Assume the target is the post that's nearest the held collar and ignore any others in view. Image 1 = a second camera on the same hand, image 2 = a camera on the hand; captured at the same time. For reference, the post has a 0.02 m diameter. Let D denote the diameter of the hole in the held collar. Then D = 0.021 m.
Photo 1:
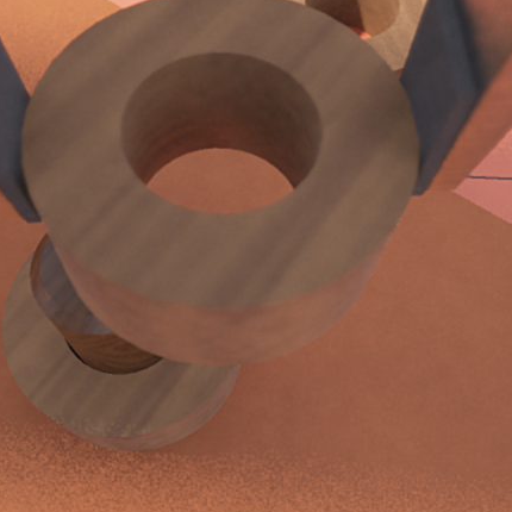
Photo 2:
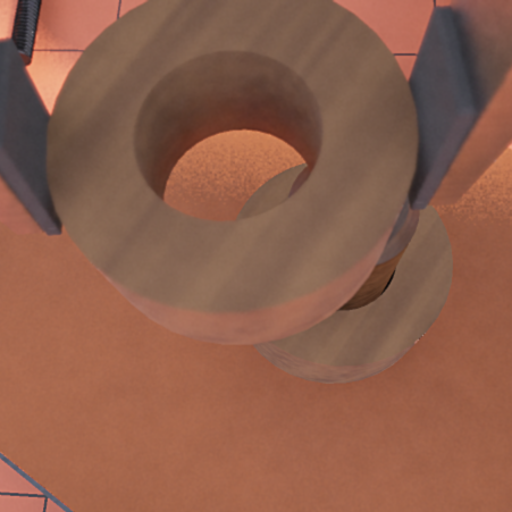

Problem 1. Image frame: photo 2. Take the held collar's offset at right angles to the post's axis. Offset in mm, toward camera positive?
5.2 mm
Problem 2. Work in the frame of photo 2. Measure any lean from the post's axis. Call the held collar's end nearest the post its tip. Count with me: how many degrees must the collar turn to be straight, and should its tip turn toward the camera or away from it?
3.3 degrees, toward the camera.
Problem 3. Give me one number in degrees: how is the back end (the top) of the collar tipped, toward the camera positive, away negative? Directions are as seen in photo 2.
+3.3°
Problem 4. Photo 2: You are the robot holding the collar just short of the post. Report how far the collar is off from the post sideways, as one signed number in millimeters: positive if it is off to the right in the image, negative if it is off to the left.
-16.4 mm
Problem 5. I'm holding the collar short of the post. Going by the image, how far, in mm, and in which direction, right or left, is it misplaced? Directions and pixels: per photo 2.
16.4 mm, left
